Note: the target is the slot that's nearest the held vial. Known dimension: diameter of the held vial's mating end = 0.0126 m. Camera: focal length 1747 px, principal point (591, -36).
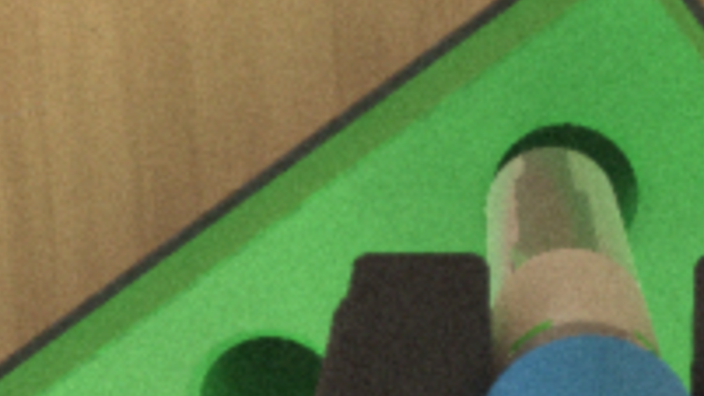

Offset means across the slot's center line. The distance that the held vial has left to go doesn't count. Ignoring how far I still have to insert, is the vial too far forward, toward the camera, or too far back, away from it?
It's too far forward.
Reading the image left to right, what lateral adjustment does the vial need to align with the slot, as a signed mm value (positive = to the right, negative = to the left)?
+1.3 mm
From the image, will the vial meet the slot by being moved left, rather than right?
No
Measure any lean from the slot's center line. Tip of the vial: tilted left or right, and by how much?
Left by 4.1°
